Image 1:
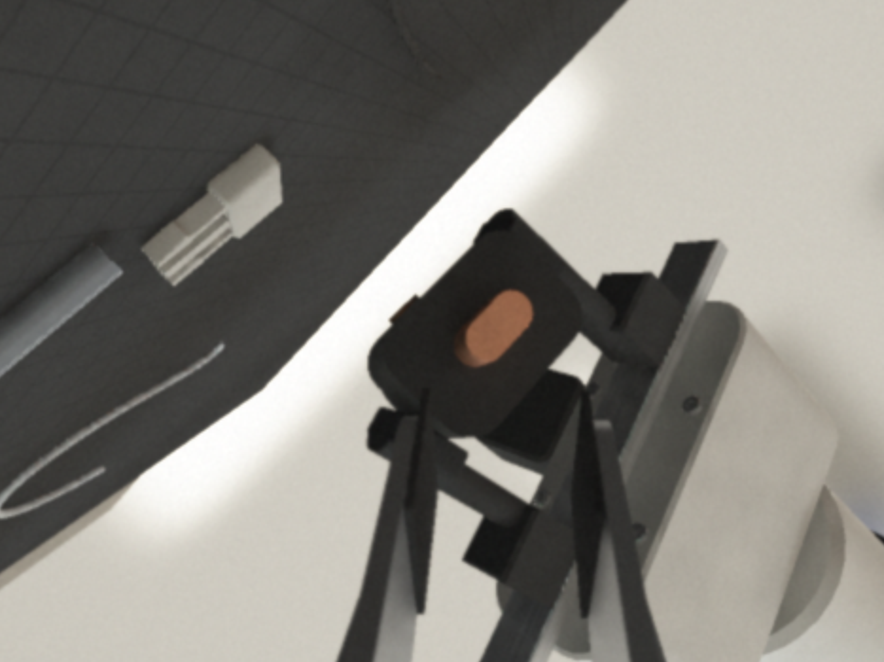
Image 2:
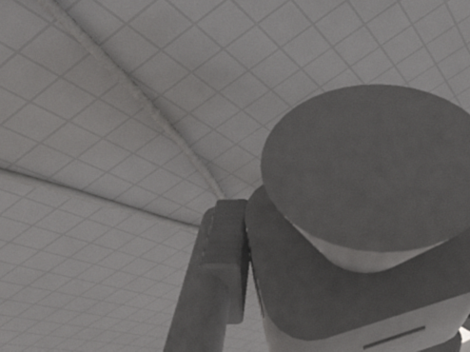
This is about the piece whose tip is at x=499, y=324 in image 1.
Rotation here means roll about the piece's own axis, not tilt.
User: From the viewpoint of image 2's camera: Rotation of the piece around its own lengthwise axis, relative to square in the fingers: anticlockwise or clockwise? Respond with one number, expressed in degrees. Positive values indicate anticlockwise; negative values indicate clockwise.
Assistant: +15.0
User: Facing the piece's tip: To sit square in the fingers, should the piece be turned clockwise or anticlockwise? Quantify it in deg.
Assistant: 15.0° anticlockwise
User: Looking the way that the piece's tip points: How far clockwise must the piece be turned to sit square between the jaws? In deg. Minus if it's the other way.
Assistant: +15.0
